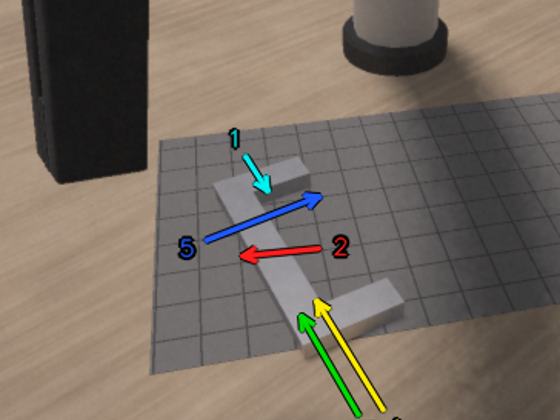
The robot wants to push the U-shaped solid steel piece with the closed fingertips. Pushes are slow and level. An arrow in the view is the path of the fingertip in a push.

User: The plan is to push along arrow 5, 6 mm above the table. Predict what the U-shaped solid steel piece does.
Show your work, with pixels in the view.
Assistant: The push goes from (206, 240) to (319, 196).
In the view, it goes mostly right.
The center of mass is at (286, 249).
The push's line passes above the center of mass.
Pushing right, above the center of mass, turns it clockwise.
Answer: It slides, and turns clockwise by about 40° (seen from above).
